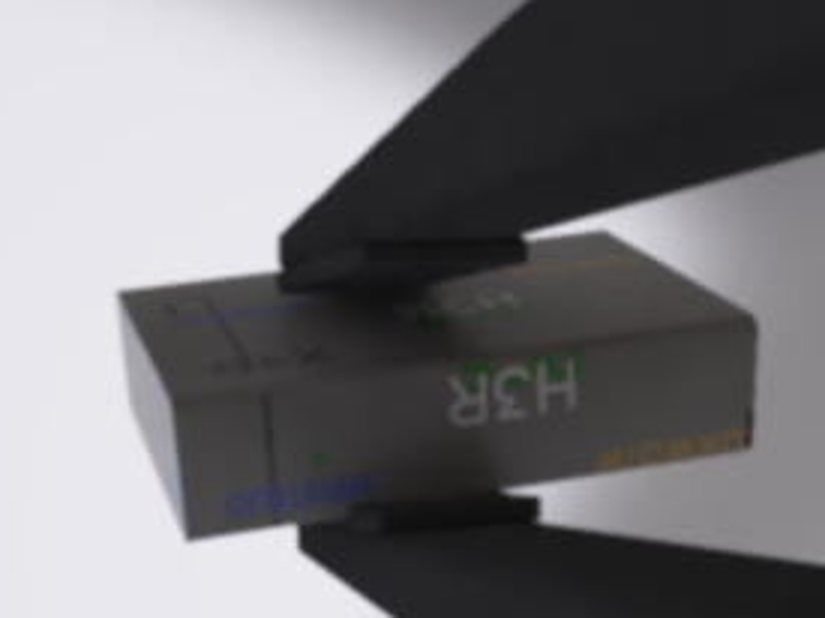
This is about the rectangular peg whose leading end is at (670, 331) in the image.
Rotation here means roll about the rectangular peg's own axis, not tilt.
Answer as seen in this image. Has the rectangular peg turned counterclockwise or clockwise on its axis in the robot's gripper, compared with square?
clockwise
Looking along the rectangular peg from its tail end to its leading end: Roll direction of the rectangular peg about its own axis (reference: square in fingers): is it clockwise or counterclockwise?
clockwise
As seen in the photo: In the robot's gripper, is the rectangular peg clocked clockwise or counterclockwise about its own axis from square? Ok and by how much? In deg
clockwise, 19.3°
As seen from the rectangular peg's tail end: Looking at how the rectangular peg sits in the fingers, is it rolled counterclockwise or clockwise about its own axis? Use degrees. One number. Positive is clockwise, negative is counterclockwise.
19.3
